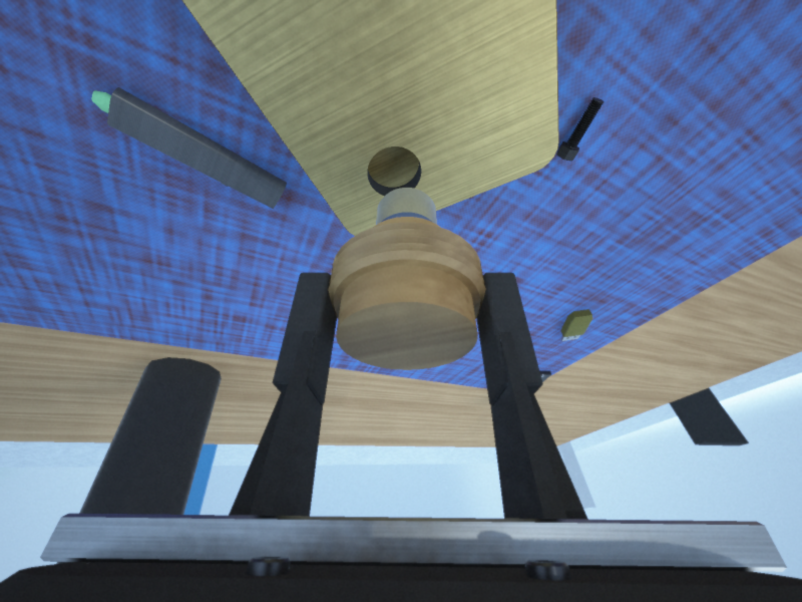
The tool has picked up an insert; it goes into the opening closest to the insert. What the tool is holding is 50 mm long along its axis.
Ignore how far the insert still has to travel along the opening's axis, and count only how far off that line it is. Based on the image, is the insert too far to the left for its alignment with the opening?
No
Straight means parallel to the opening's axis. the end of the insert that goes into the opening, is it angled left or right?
right
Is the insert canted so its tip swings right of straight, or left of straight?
Right
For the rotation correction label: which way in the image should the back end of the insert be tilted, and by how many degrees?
Right, 5.9°
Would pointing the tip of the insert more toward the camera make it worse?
Yes
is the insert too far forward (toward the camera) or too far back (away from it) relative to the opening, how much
too far back, 1.5 mm
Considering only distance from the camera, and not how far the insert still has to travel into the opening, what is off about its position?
It is too far from the camera
